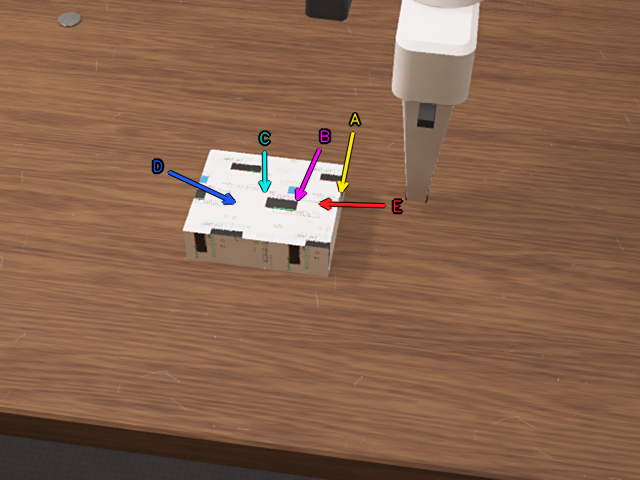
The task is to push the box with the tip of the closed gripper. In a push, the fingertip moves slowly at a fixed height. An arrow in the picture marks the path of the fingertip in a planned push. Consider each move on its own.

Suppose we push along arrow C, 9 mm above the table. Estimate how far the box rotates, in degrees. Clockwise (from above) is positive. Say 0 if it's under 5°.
0

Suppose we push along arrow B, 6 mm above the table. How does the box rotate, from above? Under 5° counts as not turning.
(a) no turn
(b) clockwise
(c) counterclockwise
b
